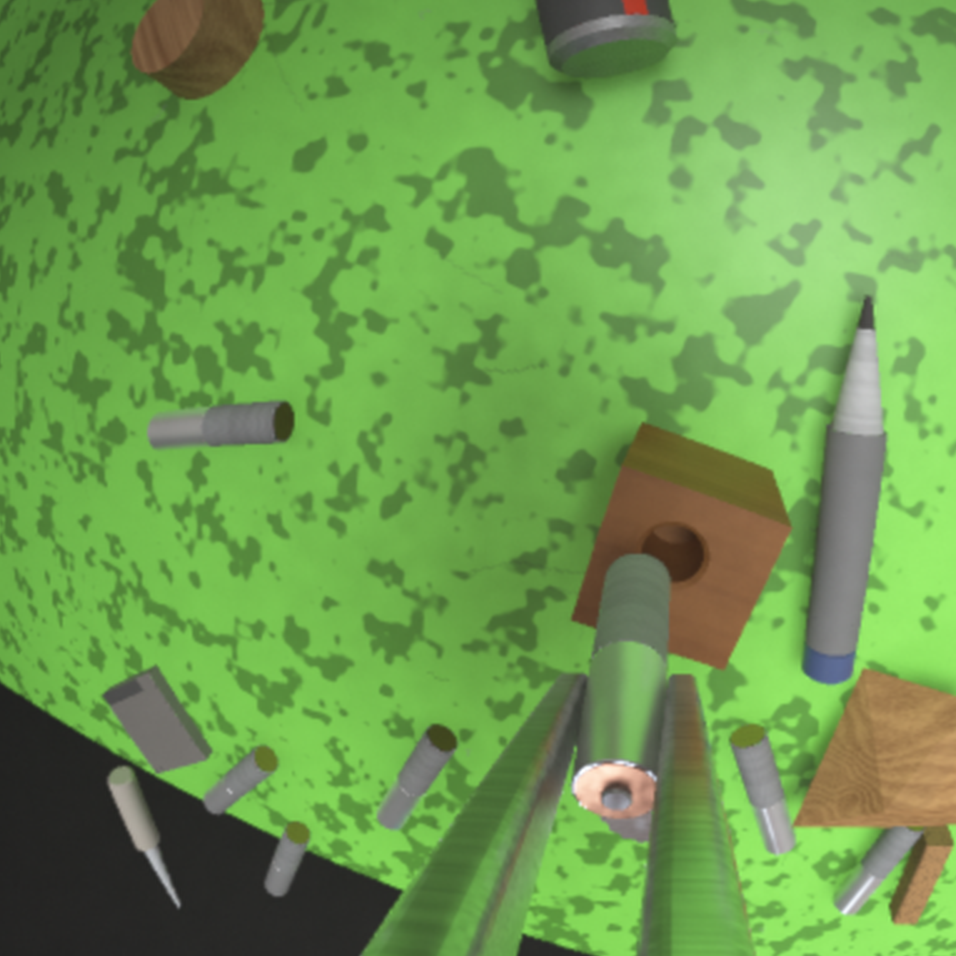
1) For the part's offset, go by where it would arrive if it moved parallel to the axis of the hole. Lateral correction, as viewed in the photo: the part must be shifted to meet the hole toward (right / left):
Right

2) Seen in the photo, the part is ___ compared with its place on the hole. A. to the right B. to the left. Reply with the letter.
B

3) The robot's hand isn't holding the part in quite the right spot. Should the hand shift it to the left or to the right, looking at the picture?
It should shift it to the right.

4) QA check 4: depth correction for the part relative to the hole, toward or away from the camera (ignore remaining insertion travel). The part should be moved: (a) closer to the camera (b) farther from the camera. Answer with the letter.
a

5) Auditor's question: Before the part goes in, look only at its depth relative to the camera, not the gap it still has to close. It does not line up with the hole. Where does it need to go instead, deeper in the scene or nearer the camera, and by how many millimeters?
Nearer the camera, 1.0 mm

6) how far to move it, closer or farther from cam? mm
closer, 1.0 mm

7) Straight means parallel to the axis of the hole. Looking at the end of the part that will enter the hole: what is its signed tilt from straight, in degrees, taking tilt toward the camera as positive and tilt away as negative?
7°

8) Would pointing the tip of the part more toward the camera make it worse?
Yes

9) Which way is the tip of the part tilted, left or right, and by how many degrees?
Left, 3 degrees

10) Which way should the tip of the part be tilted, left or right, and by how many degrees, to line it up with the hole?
Right, 3 degrees

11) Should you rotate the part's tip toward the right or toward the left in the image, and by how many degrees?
Toward the right, 3°
